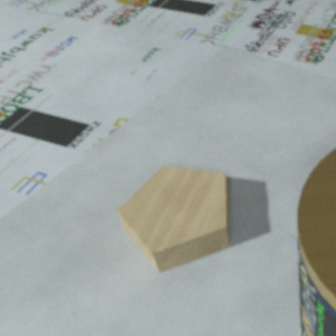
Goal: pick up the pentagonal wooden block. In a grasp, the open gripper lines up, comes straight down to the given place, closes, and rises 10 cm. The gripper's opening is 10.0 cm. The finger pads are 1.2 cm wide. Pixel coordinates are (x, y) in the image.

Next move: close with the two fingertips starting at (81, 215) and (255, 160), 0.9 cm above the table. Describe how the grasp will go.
It slips out as the fingers close.
